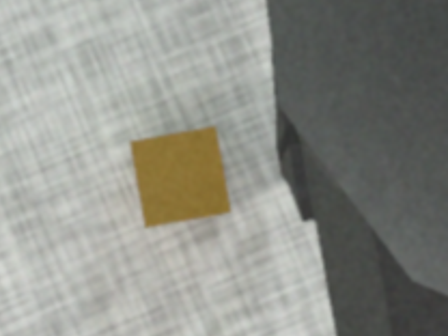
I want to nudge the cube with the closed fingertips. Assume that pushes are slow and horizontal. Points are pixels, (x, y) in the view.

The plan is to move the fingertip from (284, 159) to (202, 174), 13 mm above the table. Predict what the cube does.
It slides along with almost no turn.
